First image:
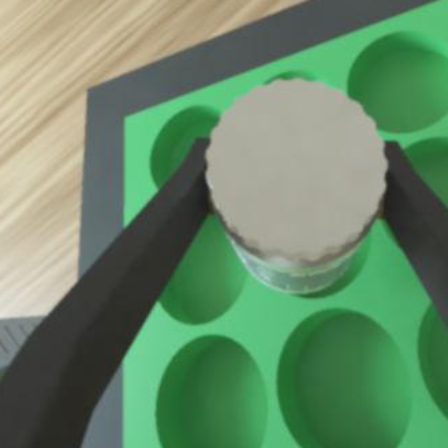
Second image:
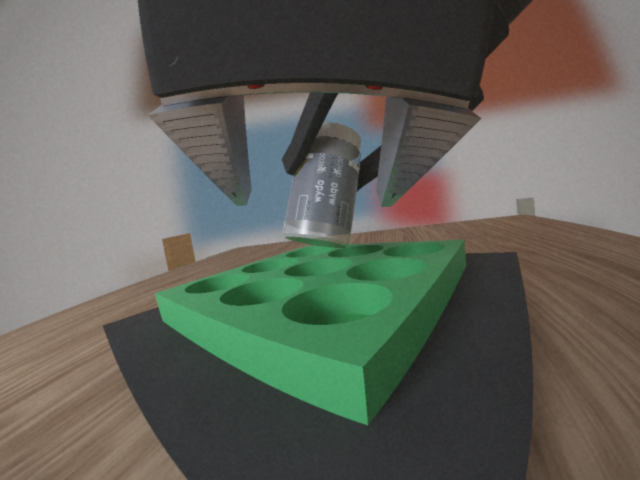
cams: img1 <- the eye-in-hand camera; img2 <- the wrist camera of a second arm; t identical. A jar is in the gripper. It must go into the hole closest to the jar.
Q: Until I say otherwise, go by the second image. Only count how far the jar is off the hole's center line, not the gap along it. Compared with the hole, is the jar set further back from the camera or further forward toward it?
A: Further forward
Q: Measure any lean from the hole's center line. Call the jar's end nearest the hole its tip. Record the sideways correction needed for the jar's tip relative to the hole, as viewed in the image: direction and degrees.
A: Right, 18°
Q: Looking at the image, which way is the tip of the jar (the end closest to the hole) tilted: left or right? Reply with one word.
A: left
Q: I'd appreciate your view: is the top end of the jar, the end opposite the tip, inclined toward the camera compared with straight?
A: No
